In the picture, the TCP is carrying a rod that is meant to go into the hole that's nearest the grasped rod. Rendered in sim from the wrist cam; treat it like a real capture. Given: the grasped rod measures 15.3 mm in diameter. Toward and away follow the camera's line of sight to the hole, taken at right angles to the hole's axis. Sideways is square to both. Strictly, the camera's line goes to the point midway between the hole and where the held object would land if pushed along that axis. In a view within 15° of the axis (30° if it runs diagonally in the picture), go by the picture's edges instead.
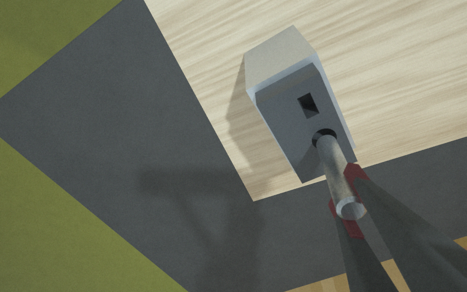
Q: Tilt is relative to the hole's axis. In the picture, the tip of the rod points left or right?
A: right
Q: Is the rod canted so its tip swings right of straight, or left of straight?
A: Right
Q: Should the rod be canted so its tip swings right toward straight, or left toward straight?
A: Left
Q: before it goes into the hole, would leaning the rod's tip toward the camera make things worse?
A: no
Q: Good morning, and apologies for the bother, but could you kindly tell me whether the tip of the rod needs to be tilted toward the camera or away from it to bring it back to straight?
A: Toward
